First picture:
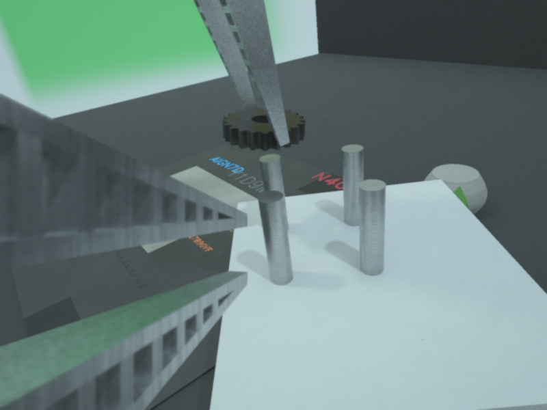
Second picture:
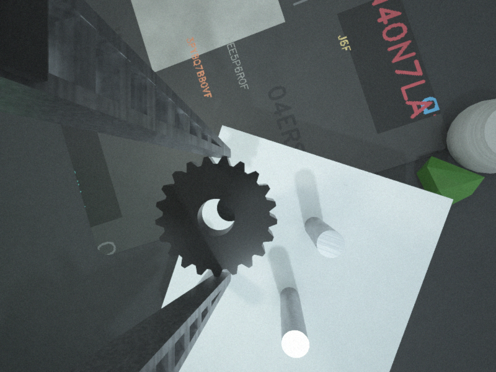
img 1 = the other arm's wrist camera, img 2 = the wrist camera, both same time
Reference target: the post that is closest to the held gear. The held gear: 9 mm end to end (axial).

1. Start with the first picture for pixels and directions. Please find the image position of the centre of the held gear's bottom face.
(264, 135)

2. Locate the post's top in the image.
(269, 158)

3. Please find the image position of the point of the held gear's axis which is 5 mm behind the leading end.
(264, 126)

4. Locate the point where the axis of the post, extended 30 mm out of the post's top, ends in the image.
(262, 106)

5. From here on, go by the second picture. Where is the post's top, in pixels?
(229, 208)

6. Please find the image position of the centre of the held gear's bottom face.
(219, 213)

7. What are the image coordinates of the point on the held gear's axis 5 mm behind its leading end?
(217, 215)

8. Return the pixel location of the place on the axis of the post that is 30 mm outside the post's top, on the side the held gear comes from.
(213, 215)

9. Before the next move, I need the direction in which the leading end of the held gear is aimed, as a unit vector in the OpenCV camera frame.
[0.00, -0.06, 1.00]

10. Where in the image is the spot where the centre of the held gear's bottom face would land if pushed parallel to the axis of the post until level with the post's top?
(226, 209)

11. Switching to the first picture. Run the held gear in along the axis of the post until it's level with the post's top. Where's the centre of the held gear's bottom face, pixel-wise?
(267, 159)

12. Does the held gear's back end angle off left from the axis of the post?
No

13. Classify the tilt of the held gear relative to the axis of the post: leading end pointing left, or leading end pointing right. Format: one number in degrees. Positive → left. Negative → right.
+7

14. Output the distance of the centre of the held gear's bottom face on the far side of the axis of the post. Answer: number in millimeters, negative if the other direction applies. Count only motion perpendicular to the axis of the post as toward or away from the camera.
-1.2

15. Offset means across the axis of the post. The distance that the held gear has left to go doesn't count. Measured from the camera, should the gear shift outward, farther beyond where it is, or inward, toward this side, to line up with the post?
Outward

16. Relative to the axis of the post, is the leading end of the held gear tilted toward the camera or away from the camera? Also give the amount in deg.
Away, 2 degrees
